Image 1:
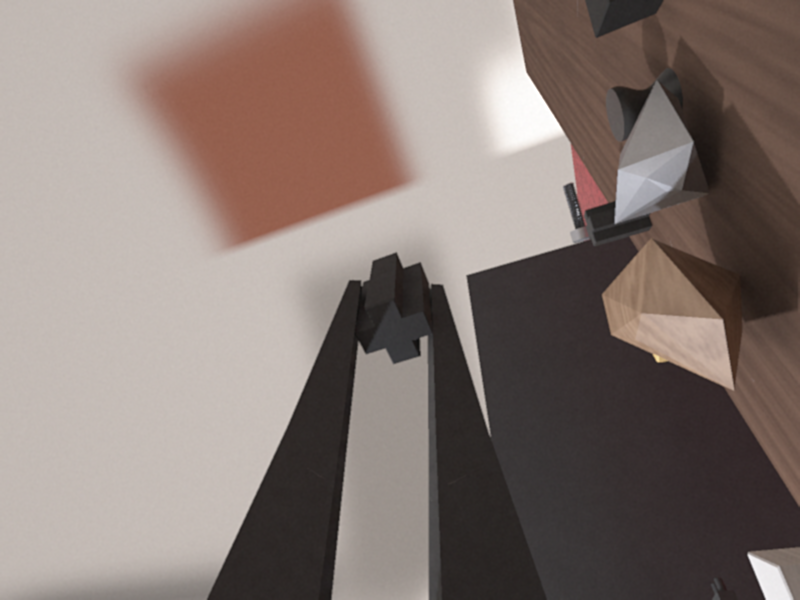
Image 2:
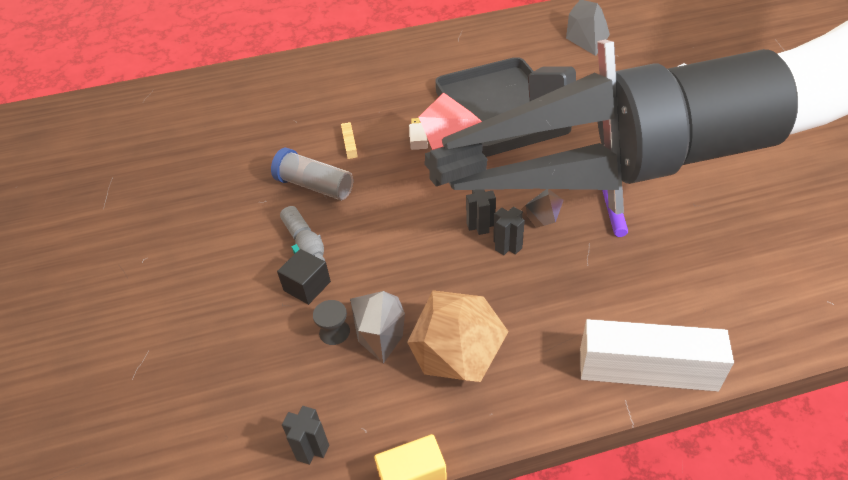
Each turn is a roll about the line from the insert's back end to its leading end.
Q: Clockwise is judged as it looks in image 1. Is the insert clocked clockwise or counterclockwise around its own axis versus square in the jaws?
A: counterclockwise

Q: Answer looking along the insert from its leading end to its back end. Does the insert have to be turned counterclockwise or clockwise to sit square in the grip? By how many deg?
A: 24 degrees counterclockwise

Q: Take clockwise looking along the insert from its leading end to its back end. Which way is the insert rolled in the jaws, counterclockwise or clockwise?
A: clockwise

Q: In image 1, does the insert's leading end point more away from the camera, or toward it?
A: away

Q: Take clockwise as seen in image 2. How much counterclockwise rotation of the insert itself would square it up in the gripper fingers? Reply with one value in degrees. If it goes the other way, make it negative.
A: 24
